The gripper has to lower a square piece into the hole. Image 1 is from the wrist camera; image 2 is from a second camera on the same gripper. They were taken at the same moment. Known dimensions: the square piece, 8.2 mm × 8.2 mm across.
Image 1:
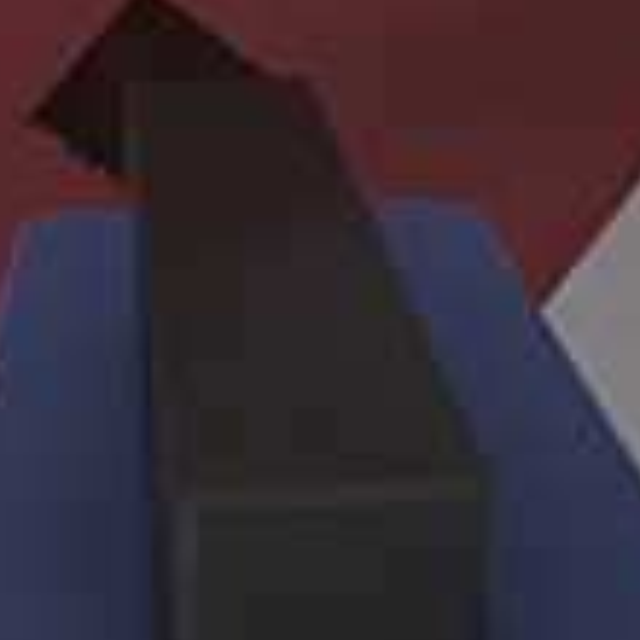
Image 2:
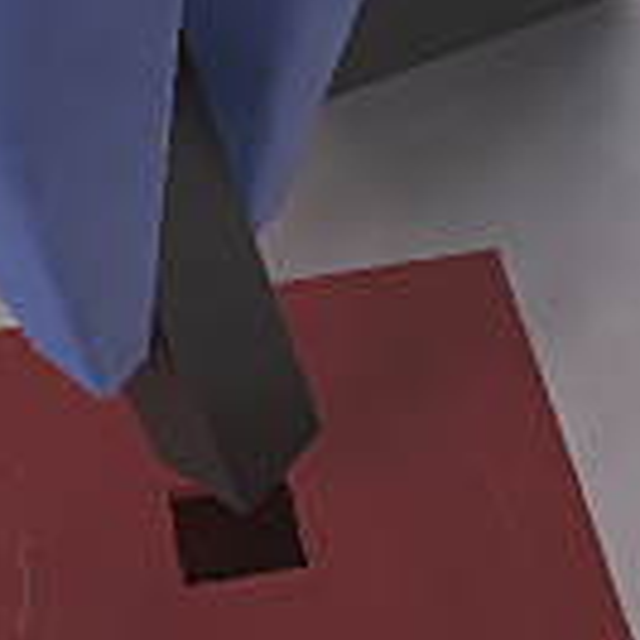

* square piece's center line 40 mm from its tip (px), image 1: [307, 520]
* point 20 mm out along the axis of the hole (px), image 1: [266, 231]
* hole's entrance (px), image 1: [154, 102]
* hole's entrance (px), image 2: [237, 525]
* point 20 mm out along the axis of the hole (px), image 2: [214, 340]
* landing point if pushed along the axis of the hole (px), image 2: [249, 521]
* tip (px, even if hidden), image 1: [214, 158]
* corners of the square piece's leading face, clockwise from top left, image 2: [235, 386], [314, 434], [247, 512], [168, 462]
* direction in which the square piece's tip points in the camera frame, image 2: [0.18, 0.51, 0.84]
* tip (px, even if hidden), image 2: [241, 448]

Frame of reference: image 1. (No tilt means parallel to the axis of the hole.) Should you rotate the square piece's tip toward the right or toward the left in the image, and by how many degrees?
Toward the left, 11°

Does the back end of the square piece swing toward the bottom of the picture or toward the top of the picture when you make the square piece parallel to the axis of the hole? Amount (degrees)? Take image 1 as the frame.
down, 2°

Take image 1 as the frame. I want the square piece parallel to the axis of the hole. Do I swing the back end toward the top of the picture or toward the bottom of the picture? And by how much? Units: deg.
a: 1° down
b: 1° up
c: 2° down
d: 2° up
c
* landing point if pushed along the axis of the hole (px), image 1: [171, 109]
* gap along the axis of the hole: 8 mm
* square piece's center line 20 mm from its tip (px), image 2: [168, 277]
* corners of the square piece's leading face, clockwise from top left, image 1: [135, 84], [294, 82], [292, 230], [135, 233]

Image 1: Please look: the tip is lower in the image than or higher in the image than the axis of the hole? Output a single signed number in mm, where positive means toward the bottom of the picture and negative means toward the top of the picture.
0
